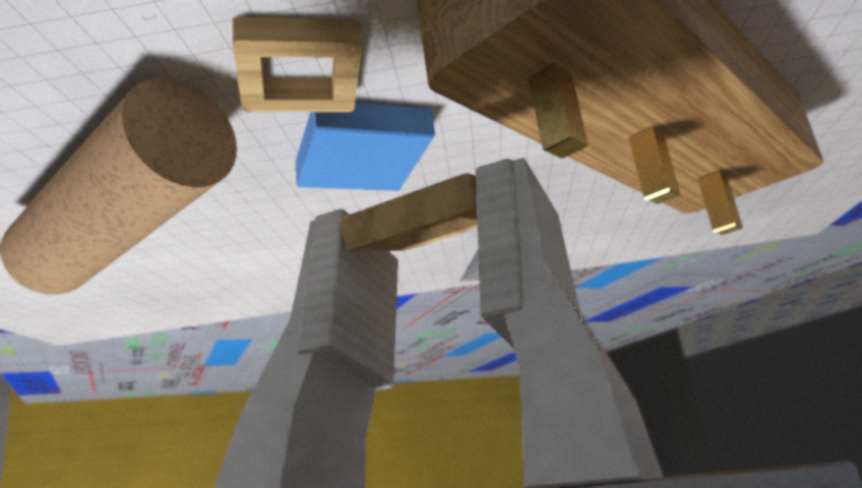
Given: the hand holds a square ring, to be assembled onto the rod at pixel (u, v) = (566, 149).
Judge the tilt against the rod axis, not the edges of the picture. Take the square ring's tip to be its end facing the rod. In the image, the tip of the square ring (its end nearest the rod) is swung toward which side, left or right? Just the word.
left
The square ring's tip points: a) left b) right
a
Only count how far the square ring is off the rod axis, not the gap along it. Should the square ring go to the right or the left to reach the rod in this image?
The right
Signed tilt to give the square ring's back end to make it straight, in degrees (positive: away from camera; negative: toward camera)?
-14°
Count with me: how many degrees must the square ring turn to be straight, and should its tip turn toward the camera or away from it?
14 degrees, away from the camera.
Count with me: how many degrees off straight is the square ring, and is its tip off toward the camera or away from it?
14 degrees, toward the camera.
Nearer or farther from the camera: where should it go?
nearer
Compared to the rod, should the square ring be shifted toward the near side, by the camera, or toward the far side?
Toward the near side, 1.5 mm.
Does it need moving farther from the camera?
No.
